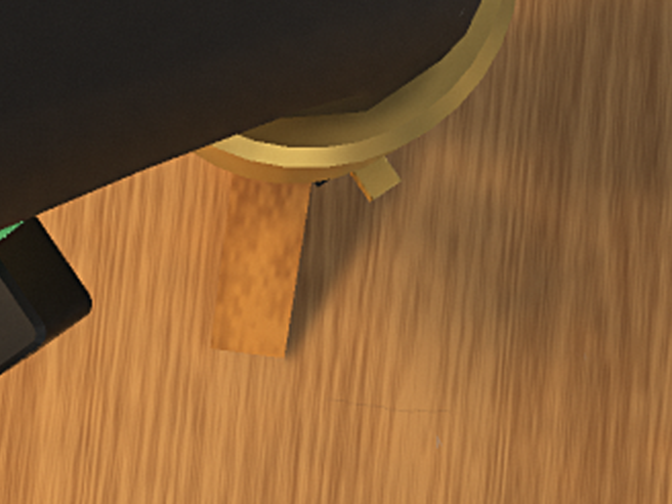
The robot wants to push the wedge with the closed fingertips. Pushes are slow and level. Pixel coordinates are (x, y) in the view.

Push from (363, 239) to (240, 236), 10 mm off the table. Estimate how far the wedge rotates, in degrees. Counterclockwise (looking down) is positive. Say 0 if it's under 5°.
-39

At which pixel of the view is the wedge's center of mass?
(266, 206)

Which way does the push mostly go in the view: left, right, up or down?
left
